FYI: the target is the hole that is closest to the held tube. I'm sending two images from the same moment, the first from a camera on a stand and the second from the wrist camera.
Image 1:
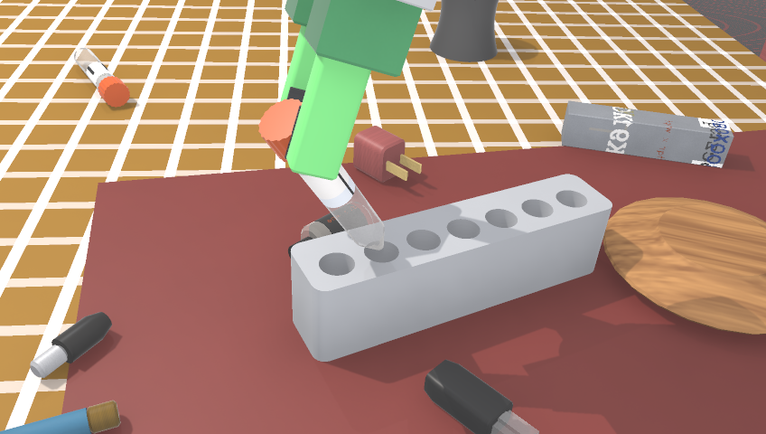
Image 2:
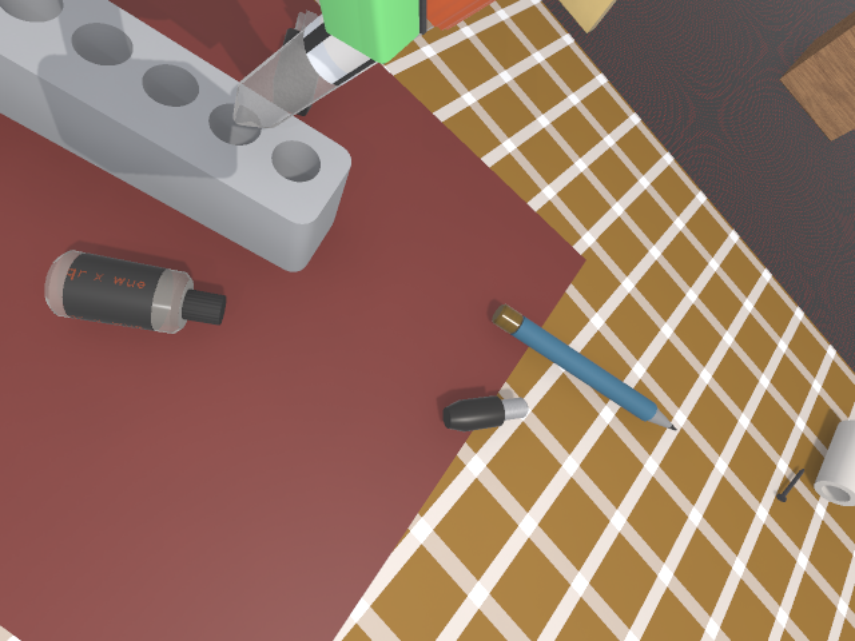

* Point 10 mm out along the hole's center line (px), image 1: (382, 234)

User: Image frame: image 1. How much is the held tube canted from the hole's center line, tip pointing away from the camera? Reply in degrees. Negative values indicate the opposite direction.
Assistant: 22.8

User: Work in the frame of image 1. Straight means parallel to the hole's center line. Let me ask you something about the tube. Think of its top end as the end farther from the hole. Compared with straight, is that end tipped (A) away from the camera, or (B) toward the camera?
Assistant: B
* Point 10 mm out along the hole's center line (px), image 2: (233, 102)
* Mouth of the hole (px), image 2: (235, 124)

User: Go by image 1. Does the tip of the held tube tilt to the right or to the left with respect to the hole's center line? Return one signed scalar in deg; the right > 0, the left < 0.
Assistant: 23.2

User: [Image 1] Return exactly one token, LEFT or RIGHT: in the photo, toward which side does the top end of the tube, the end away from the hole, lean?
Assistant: LEFT
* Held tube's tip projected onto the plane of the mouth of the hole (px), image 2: (238, 125)
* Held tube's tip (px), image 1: (379, 246)

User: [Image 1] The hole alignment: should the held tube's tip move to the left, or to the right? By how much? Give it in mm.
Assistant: 0.9 mm right

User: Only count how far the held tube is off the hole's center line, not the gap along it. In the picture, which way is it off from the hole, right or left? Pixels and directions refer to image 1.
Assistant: left
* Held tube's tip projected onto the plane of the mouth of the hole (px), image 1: (379, 252)
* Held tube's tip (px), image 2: (238, 119)
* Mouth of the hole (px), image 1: (381, 251)
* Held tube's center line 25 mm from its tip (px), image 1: (358, 218)

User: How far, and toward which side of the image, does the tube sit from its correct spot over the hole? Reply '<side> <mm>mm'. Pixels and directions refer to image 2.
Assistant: right 1.0mm

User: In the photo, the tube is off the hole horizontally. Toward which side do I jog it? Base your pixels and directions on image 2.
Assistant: The left side
